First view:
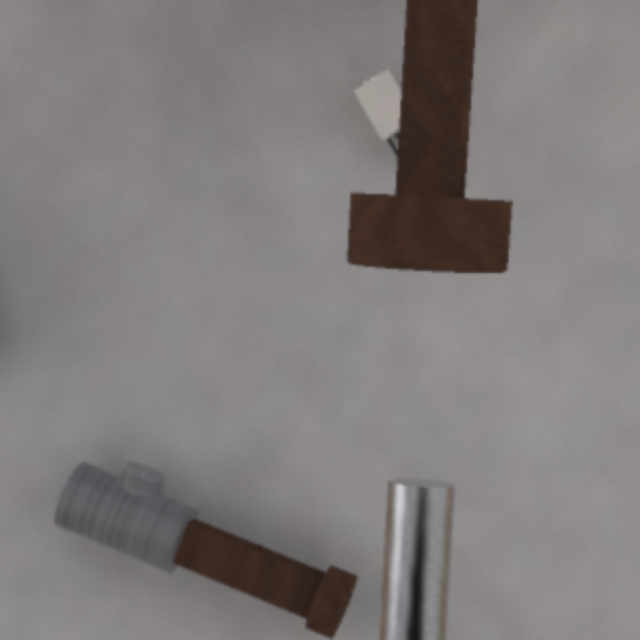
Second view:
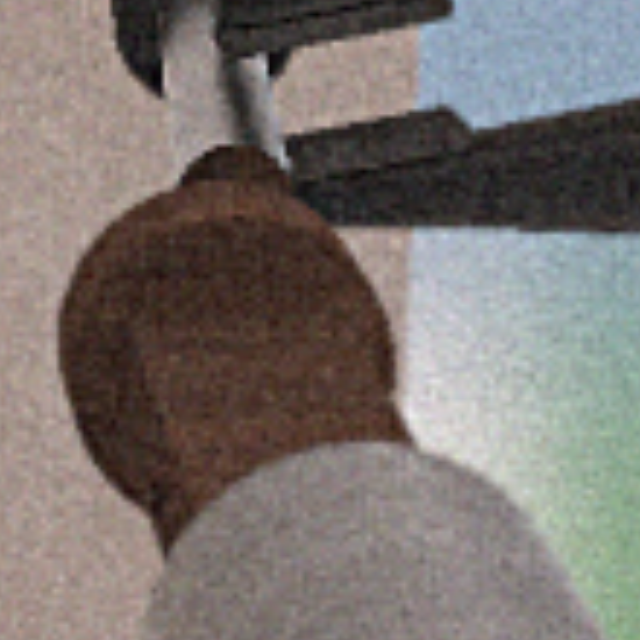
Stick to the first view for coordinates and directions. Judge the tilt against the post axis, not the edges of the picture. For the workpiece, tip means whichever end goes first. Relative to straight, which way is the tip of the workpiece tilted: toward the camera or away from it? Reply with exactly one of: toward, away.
away

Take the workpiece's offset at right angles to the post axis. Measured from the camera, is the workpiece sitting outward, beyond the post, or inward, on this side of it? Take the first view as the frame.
Outward

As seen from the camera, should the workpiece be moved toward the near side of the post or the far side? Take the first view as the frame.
near

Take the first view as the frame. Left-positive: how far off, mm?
1 mm
